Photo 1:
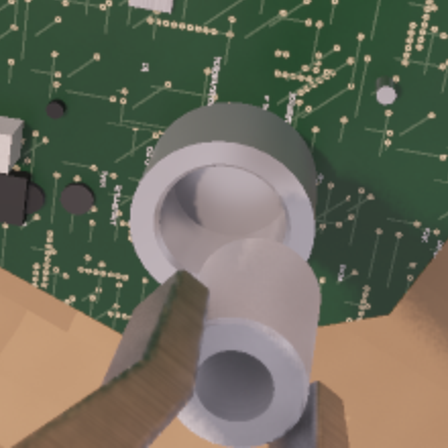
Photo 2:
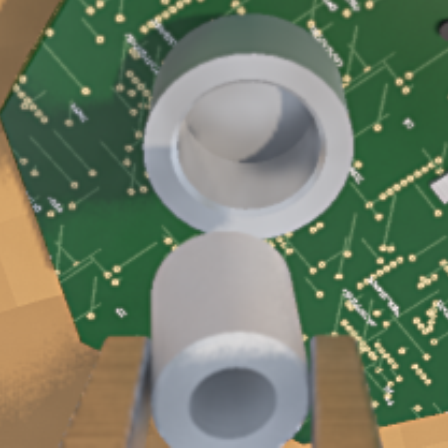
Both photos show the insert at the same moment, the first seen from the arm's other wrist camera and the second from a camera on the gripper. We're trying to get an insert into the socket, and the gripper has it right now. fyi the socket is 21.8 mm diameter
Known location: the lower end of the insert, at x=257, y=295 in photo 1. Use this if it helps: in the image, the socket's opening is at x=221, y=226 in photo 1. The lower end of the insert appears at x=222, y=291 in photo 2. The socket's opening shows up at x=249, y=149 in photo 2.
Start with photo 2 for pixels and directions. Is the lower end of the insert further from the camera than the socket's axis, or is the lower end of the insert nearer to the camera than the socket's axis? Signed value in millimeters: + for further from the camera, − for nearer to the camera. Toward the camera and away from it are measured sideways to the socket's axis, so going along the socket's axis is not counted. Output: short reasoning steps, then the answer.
Photo 2: leading end at x=222, y=291, socket at x=249, y=149
Photo 1: leading end at x=257, y=295, socket at x=221, y=226
Let g be the gap along the axis, d the offset away from photo 2's camera, and s the offset to the right in photo 2
s ≈ -3.4 mm
In photo 2 it looks 18.1 mm out along the axis: 0.49 g + 0.87 d + 0.02 s = 18.1
In photo 1 it looks 8.3 mm out along the axis: 0.53 g - 0.7 d - 0.48 s = 8.3
Solving: g = 23.0 mm, d = 7.9 mm
Final answer: +7.9
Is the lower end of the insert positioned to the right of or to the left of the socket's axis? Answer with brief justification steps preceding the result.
Leading end at x=222, y=291, socket at x=249, y=149
Gap along the axis ≈ 23.1 mm
Pushed straight in, it lands at x=225, y=195
Its miss has a component of 22.7 px to the left
Scale that way ≈ 6.61 px/mm
Offset = 22.7 / 6.61 = 3.4 mm
Final answer: Left
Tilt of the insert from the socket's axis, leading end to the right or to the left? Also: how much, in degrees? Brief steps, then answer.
Leading end at x=222, y=291
20 mm back along its center line: x=232, y=402
If it were straight, that would be at x=218, y=403
The difference has a component of 14.8 px to the right
At about 8.93 px/mm, that's 14.8 / 8.93 = 1.7 mm
Its back end leans asin(1.7 / 20) = 5° that way, so its leading end points to the left
Final answer: Left, 5 degrees
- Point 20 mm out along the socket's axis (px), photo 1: x=205, y=298
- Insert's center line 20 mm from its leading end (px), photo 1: x=234, y=385
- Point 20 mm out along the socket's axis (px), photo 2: x=249, y=225
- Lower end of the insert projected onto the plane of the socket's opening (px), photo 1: x=269, y=212
